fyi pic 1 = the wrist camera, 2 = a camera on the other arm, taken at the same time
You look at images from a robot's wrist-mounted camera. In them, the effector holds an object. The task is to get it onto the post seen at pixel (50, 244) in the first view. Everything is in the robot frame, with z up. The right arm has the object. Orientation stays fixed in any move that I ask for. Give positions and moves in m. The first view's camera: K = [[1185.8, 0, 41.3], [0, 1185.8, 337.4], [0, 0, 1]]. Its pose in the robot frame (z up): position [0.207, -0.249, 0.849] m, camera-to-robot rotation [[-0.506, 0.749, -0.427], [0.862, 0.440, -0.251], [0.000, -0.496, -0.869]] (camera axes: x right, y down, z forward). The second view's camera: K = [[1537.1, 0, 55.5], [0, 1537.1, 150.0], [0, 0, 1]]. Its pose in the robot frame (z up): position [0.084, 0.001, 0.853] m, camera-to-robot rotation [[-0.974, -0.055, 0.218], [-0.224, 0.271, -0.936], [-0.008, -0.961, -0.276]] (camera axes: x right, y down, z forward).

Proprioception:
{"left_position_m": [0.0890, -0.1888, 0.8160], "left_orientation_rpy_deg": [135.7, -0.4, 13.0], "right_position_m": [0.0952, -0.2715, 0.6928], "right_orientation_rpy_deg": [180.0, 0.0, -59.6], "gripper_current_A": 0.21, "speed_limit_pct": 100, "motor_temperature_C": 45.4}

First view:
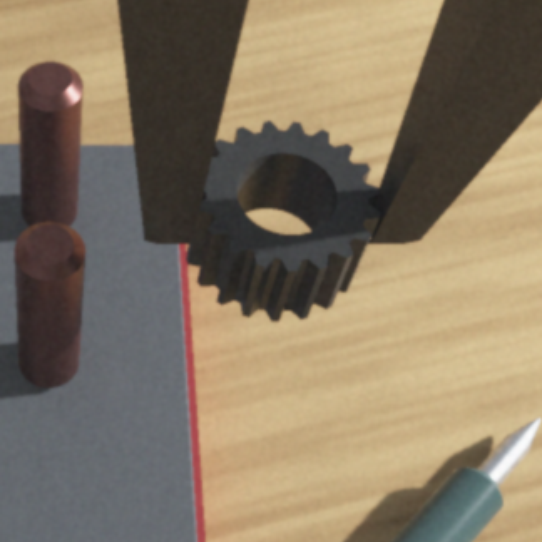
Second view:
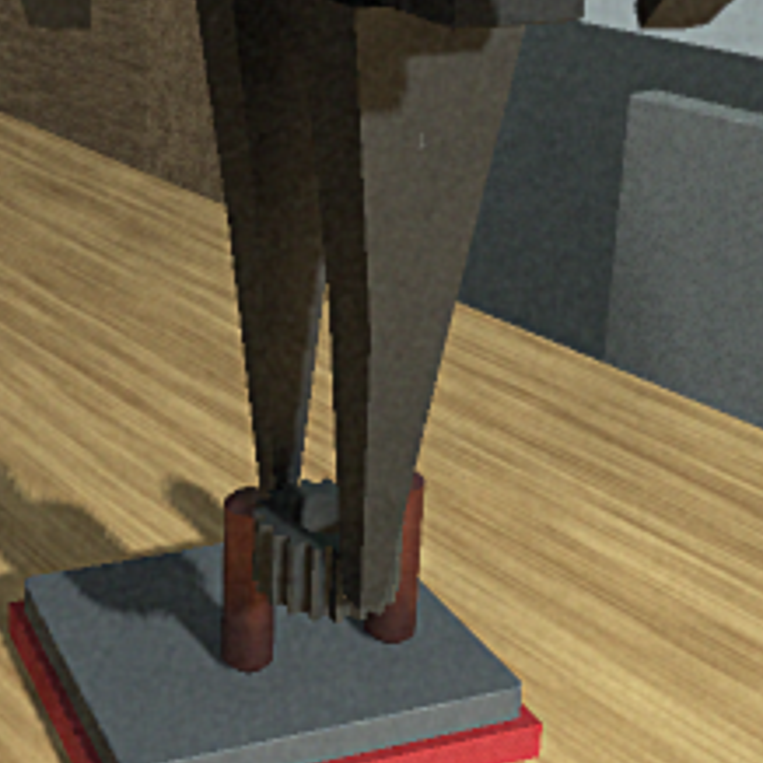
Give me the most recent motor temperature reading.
45.4 C

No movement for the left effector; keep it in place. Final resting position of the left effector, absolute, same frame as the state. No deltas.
[0.0890, -0.1888, 0.8160]
